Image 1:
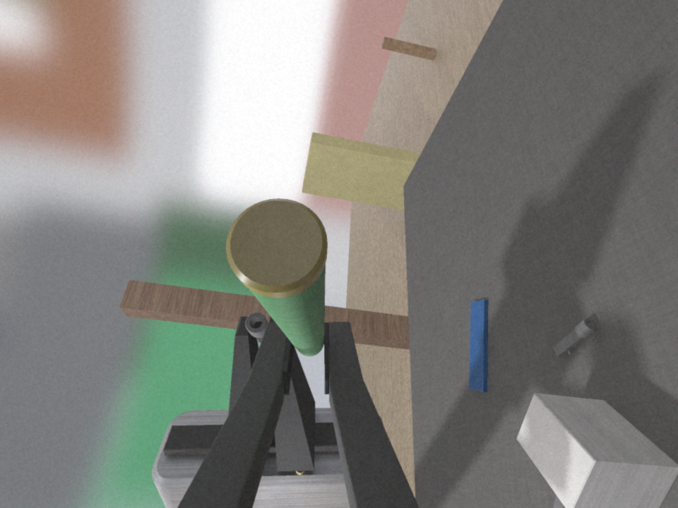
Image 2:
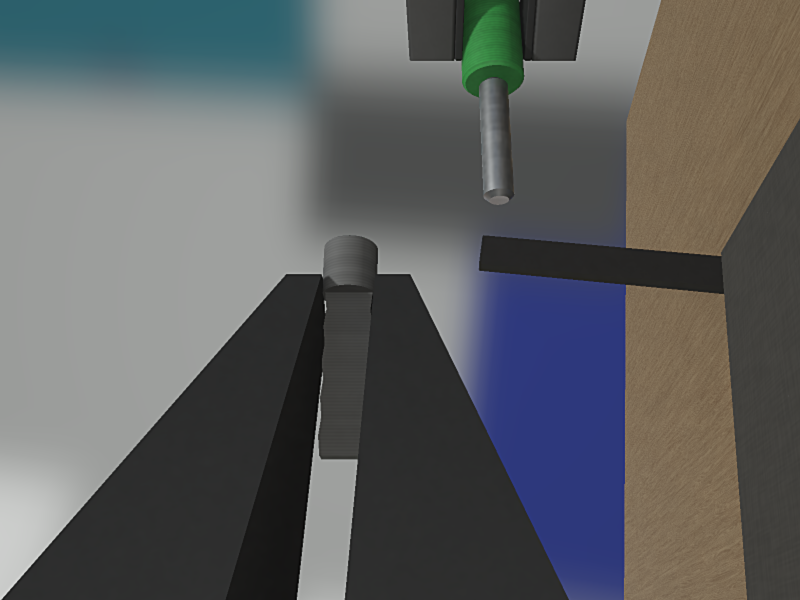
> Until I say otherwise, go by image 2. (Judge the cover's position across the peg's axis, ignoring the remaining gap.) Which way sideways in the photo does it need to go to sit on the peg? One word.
right
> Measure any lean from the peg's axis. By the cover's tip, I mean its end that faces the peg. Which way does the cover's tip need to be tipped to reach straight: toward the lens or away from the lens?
Toward the lens, by 6°.
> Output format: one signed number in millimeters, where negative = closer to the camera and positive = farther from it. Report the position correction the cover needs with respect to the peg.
-11
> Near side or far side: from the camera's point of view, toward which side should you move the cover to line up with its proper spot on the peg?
Near side
